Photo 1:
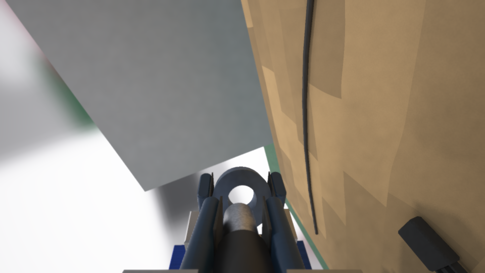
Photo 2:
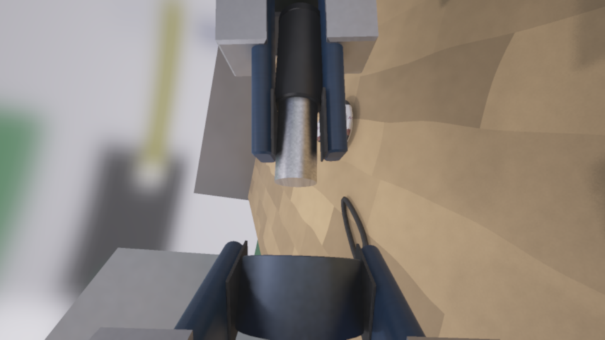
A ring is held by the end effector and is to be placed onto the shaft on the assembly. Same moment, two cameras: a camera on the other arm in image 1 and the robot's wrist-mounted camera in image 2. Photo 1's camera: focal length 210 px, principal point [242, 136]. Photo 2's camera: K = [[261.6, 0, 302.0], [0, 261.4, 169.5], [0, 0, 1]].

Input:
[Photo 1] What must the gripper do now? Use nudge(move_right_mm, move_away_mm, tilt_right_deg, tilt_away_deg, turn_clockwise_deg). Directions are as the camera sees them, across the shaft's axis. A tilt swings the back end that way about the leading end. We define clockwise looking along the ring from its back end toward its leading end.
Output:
nudge(-2.6, -0.7, 1, -5, 0)
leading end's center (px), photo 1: [242, 200]
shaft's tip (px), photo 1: [239, 217]
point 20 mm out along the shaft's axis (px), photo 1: [237, 202]
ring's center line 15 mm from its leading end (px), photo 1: [241, 194]
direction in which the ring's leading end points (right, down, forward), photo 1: [0.05, -0.04, -1.00]
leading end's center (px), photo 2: [301, 258]
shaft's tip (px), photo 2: [295, 182]
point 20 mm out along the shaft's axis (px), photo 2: [293, 244]
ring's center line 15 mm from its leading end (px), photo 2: [299, 313]
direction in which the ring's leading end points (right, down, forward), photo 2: [0.03, -0.93, 0.36]
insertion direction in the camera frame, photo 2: [0.03, -0.96, 0.27]
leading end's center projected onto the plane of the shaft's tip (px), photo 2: [303, 182]
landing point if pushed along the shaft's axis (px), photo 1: [244, 218]
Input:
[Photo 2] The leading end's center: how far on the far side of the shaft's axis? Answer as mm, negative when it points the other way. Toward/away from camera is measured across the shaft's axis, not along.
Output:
-0.5
